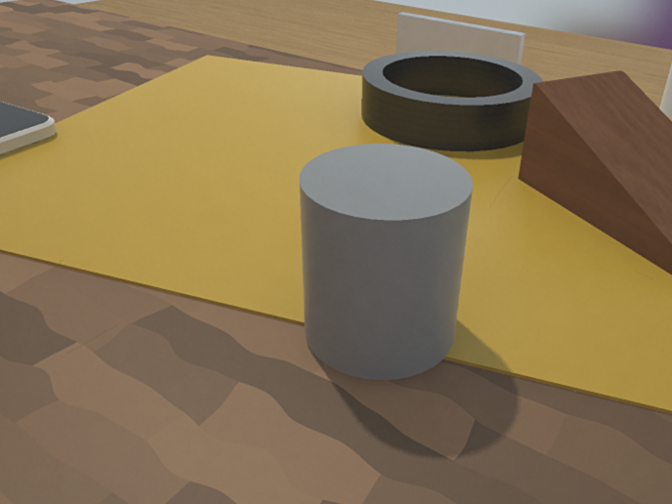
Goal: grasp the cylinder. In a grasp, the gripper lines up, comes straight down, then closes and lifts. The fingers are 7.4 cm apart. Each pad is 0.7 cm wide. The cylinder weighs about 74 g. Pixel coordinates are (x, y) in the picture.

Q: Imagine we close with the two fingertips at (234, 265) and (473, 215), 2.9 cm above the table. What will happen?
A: It's held firmly, and lifts cleanly.
